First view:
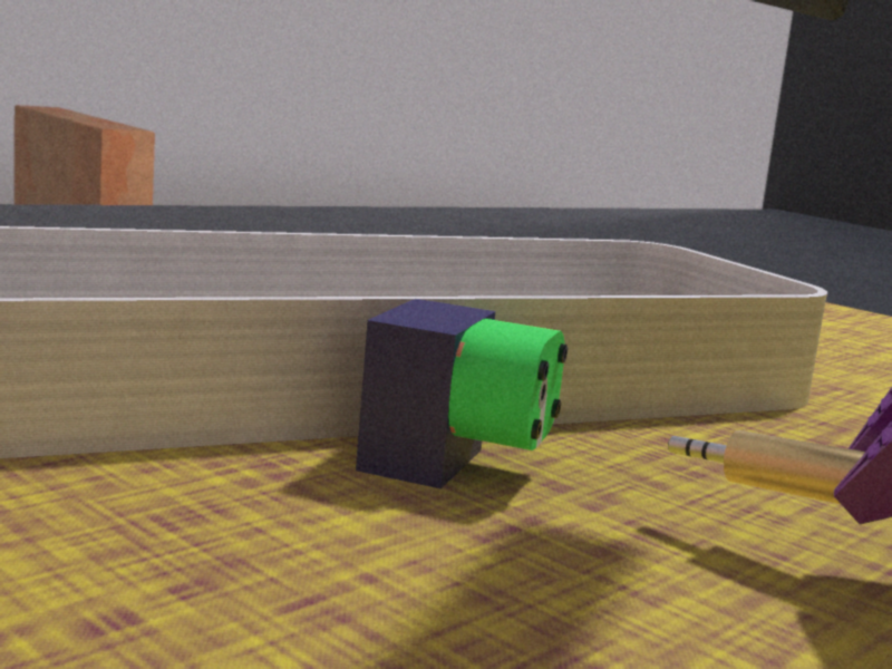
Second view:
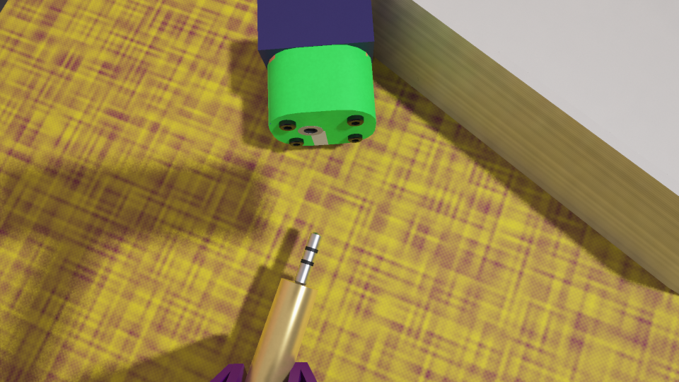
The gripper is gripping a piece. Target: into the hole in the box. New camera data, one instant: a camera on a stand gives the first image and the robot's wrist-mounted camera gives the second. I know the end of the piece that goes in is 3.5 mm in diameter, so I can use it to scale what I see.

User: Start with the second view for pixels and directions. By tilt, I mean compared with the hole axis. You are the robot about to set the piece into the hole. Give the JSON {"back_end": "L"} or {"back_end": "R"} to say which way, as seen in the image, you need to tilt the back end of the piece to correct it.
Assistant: {"back_end": "R"}

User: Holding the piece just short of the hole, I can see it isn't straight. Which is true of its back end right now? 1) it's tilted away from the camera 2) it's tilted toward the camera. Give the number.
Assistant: 2

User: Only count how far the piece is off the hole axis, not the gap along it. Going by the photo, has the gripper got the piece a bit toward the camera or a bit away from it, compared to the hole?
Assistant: A bit away from the camera, 5.8 mm.
